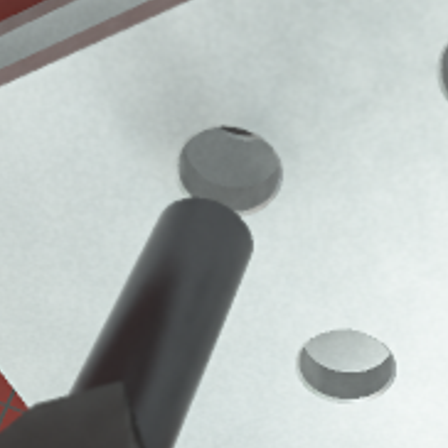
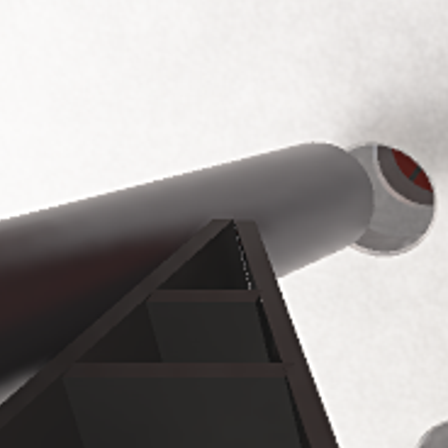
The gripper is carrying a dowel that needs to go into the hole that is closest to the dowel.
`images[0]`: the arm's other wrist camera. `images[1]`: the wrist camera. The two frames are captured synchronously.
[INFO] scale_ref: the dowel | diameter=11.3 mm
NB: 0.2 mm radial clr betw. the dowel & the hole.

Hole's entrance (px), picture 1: (227, 172)
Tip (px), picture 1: (204, 238)
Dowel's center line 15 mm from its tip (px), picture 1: (164, 325)
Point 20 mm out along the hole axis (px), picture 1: (203, 278)
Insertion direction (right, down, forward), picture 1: [0.19, -0.59, 0.78]
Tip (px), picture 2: (318, 198)
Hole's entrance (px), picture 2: (378, 199)
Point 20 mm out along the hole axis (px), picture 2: (308, 259)
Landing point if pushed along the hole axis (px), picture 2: (345, 176)
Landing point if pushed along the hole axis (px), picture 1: (214, 198)
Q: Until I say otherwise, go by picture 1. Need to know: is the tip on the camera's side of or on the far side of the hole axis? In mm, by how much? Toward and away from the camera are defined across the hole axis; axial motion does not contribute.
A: 3.9 mm to the far side
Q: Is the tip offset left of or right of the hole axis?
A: Left
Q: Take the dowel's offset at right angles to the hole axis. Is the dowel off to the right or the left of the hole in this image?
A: The left
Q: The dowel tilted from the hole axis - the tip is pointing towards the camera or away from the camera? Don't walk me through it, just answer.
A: Towards
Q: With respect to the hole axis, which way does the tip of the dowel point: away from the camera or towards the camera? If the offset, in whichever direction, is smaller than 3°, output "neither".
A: Towards
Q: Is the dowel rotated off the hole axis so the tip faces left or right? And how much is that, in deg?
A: 7.4° right
